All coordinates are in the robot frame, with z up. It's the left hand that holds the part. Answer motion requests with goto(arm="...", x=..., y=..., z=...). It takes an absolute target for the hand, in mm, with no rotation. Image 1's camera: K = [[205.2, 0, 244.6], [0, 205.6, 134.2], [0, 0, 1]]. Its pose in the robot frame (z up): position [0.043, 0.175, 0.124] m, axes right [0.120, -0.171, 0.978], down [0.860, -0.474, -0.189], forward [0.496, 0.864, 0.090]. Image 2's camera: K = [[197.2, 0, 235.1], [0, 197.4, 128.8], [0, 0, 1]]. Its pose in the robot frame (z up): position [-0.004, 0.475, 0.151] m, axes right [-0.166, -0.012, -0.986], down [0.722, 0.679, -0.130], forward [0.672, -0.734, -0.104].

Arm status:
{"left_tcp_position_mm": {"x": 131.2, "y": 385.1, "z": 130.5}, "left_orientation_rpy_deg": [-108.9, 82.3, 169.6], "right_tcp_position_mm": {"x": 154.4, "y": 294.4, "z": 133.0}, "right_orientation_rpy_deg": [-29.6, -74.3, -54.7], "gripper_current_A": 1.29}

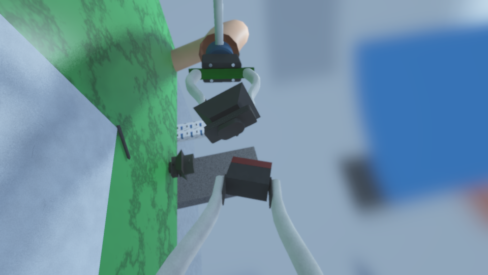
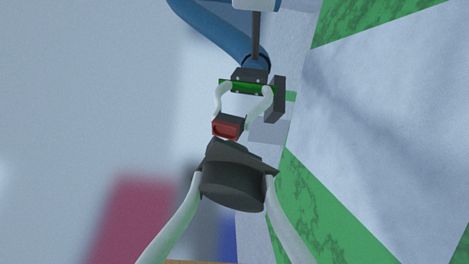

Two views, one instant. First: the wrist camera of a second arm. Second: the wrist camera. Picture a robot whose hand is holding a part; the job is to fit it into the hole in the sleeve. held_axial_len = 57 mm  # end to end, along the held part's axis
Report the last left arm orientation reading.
[-108.9, 82.3, 169.6]
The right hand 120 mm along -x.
goto(arm="right", x=34.4, y=294.4, z=133.0)
